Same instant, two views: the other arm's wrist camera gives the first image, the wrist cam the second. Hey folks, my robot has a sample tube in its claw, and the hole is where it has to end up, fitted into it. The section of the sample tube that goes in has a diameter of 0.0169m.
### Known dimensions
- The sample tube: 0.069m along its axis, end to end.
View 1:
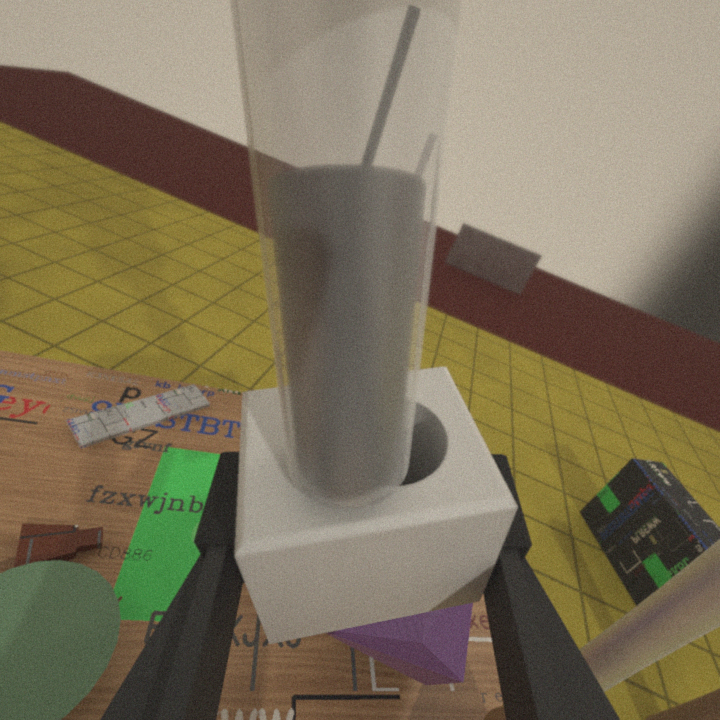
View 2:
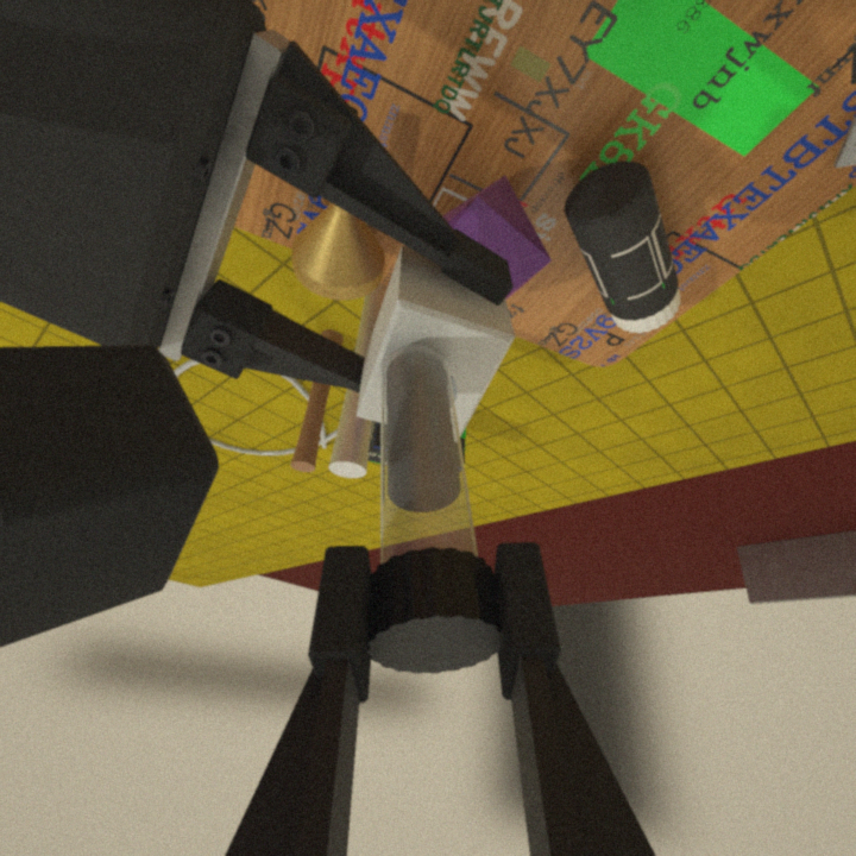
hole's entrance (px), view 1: [389, 436]
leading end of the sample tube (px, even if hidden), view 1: [348, 461]
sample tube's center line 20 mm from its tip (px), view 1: [347, 343]
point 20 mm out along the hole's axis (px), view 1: [395, 332]
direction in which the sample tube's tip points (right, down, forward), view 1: [-0.01, 0.82, 0.57]
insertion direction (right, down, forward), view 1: [0.01, 0.77, 0.63]
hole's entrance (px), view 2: [423, 392]
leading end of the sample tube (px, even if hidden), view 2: [415, 370]
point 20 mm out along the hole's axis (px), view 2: [423, 445]
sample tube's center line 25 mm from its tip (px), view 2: [420, 443]
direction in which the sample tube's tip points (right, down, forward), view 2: [-0.07, -0.70, 0.71]
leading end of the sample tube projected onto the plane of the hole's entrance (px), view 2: [415, 366]
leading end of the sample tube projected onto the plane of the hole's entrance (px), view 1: [348, 468]
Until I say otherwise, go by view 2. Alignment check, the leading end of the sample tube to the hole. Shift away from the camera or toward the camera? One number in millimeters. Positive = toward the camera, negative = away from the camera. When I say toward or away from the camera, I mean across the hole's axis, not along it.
-8
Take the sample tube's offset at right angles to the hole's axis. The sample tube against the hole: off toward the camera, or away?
toward the camera
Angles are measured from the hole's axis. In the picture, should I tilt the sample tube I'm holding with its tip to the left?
No
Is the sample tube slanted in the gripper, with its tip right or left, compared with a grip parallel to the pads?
left
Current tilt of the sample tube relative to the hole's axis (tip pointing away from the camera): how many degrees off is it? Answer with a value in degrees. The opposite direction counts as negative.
-3.1
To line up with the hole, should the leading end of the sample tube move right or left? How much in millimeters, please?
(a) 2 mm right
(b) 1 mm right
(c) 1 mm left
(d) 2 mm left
a
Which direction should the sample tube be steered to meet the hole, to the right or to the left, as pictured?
It should be steered to the right.
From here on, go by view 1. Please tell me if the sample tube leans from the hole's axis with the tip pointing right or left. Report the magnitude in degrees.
1.0 degrees left
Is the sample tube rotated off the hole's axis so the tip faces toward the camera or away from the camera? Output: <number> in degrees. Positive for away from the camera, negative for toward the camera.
-4.4
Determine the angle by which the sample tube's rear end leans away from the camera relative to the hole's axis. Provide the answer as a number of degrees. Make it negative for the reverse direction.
4.4
